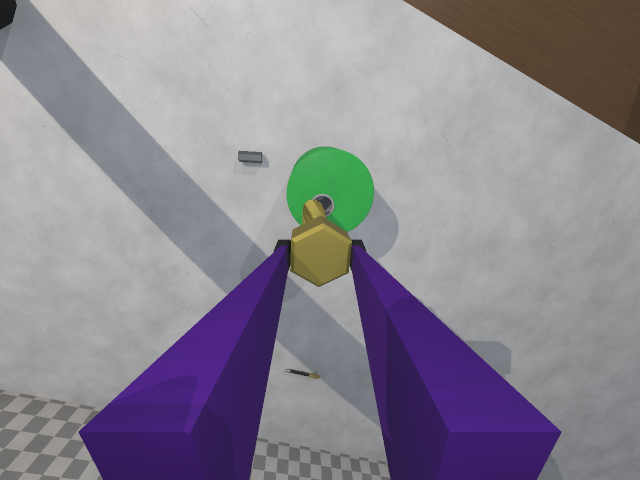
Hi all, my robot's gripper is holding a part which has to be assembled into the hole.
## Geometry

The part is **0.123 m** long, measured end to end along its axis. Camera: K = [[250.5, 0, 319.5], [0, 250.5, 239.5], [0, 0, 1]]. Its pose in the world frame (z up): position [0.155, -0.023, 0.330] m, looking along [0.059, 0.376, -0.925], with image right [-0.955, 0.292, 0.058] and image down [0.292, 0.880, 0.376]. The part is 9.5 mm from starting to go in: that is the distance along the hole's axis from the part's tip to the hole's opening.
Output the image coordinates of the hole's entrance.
(322,206)

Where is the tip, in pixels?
(312,209)

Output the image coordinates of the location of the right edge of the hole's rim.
(332,206)

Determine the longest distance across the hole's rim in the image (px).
21 px

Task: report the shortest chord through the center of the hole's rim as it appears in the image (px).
20 px

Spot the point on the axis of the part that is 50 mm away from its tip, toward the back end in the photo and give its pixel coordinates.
(314,221)

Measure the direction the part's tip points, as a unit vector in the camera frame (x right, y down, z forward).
[-0.06, -0.32, 0.95]

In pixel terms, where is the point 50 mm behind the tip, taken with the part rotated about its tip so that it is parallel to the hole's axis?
(314,225)

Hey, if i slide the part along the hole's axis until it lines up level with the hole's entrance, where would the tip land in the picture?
(312,206)

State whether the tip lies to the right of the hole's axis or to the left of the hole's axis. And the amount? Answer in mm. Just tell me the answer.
left, 10 mm

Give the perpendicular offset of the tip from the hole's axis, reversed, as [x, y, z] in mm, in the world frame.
[-9.5, 2.6, 0.0]

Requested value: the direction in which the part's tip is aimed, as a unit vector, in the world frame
[0.02, 0.06, -1.00]

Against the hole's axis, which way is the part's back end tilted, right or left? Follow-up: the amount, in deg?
0°

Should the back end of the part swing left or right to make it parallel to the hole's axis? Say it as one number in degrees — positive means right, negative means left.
0

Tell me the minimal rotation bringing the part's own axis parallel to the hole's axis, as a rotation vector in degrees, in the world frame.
[-3, 1, 0]

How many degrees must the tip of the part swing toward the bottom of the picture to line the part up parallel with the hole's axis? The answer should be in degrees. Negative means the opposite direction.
-3

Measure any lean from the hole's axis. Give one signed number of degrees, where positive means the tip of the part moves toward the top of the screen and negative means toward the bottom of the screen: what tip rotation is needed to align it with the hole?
3

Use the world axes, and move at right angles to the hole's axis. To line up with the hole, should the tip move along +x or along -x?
-x

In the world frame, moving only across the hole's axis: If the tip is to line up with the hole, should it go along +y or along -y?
+y
